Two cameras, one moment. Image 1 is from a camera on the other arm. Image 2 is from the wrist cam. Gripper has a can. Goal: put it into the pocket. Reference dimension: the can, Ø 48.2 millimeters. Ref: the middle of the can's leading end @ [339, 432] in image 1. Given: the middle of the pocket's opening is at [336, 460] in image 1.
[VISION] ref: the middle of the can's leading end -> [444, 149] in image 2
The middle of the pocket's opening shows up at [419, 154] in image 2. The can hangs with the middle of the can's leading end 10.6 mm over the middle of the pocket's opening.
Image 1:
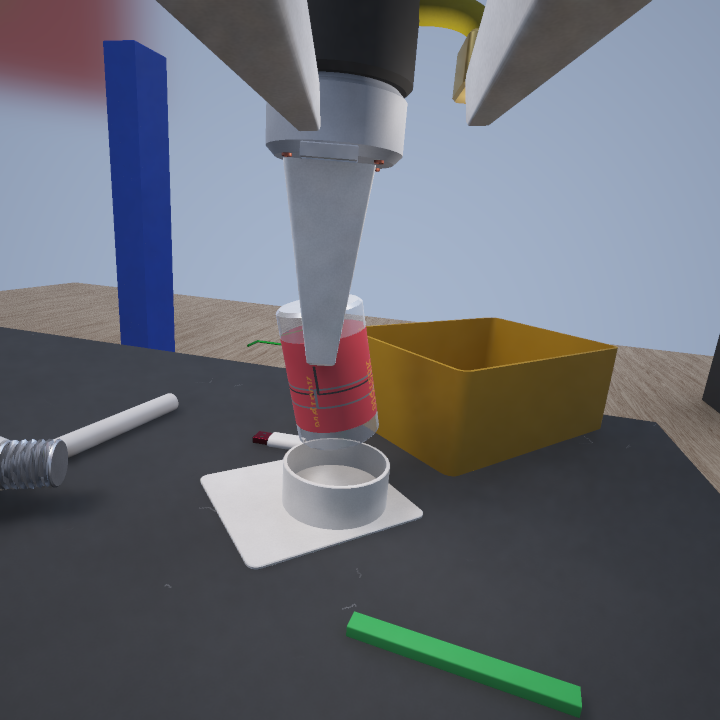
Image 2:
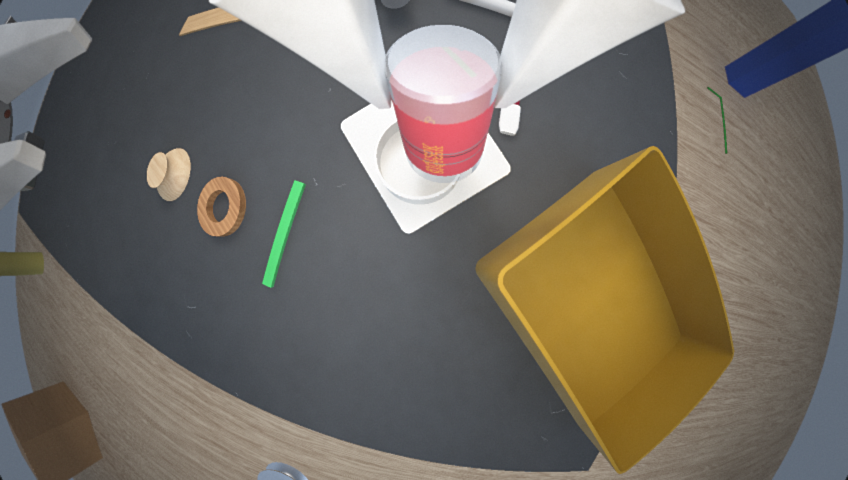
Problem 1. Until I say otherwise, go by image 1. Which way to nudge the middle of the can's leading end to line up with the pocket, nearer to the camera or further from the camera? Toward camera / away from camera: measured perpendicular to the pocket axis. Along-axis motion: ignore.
Nearer
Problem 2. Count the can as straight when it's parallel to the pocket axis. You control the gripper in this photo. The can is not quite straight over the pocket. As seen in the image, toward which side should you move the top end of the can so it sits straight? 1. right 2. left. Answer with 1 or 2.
1
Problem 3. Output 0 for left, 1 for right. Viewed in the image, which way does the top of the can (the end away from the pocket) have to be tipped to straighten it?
1
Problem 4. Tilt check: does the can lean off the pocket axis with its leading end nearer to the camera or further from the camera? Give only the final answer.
Further
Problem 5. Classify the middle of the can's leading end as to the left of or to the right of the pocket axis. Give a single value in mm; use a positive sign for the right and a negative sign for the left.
0.3
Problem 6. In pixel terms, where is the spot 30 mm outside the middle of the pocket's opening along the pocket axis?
[340, 411]
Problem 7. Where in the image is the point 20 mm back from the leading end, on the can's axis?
[334, 401]
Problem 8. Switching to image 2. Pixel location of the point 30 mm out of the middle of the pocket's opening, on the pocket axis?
[417, 138]
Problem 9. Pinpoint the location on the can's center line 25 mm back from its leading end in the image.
[443, 127]
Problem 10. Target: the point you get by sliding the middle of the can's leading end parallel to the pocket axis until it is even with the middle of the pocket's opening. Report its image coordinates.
[443, 154]
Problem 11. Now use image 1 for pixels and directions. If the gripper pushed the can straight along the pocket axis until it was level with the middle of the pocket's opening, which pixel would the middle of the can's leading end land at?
[338, 448]
